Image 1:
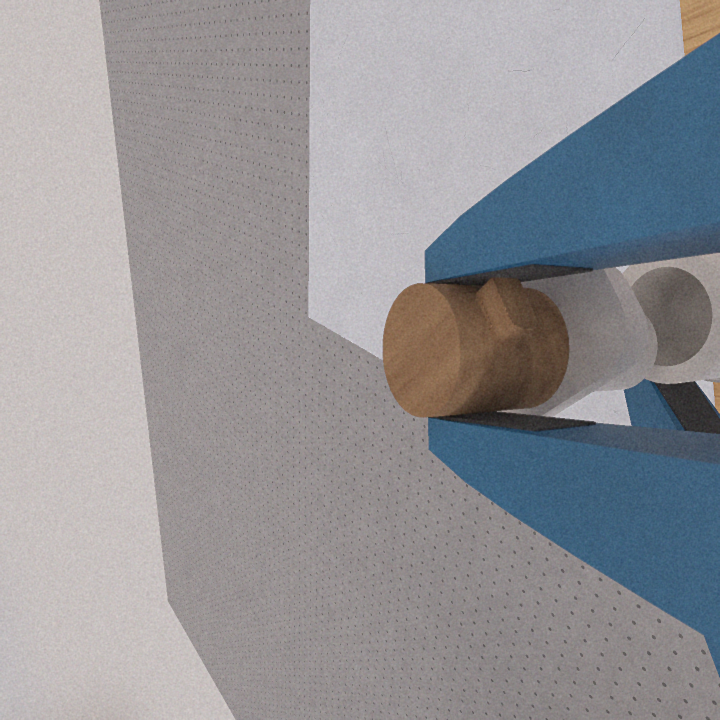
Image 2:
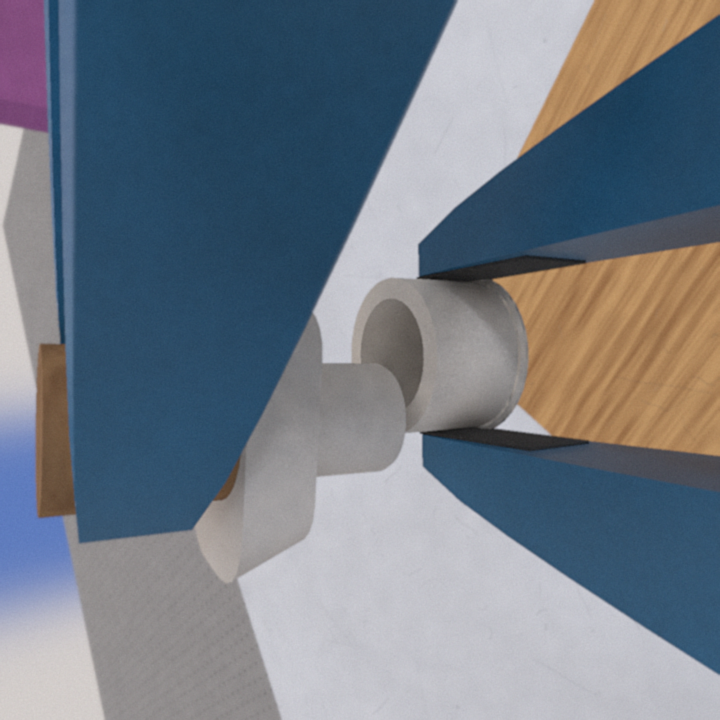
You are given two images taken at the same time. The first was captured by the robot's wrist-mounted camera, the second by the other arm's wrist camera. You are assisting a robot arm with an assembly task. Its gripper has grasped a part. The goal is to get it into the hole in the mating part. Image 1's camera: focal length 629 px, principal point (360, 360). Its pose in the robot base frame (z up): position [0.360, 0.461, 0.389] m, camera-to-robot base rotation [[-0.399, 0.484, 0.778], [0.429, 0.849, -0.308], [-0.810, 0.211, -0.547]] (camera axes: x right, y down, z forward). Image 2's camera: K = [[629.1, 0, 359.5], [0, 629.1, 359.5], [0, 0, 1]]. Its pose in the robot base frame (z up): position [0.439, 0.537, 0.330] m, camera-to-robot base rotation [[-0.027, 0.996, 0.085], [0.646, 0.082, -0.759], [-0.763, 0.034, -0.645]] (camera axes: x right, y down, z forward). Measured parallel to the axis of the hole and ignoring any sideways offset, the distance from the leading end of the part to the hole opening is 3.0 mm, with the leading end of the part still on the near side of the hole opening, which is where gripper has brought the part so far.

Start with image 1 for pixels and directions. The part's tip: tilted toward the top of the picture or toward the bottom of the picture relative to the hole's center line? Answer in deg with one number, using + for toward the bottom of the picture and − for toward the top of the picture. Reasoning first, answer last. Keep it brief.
Tip at (619, 345)
50 mm back along its center line: (477, 349)
If it were straight, that would be at (476, 356)
The difference has a component of 7.7 px toward the top of the picture
At about 4.29 px/mm, that's 7.7 / 4.29 = 1.8 mm
Its rear end leans asin(1.8 / 50) = 2° that way, so its tip points toward the bottom of the picture
Final answer: 2

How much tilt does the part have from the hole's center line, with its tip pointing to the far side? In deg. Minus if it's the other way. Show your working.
If it were straight, the part would be seen about 38° from end-on
It's seen about 38° from end-on
Its rear end leans 38 - 38 = 0°
Final answer: 0

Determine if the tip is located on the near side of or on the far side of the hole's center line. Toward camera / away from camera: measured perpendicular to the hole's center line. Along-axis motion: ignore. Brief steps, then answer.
Image 1: tip at (619, 345), hole at (663, 316)
Image 2: tip at (378, 417), hole at (389, 356)
Let g be the gap along the axis, d the offset away from image 1's camera, and s the offset downward in image 1
s ≈ 7.0 mm
In image 1 it looks 11.0 mm out along the axis: 0.57 g + 0.82 d - 0.03 s = 11.0
In image 2 it looks 2.8 mm out along the axis: 0.84 g + 0.3 d - 0.46 s = 2.8
Solving: g = 3.0 mm, d = 11.6 mm
Final answer: Far side
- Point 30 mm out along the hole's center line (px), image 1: (582, 320)
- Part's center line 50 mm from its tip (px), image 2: (142, 425)
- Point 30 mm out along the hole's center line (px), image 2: (263, 358)
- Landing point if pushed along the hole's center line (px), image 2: (389, 416)
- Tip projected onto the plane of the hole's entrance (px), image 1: (627, 345)

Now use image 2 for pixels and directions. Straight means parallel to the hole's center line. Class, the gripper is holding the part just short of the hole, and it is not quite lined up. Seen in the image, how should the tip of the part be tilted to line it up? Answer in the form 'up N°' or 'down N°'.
up 2°

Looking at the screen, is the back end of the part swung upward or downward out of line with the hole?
upward
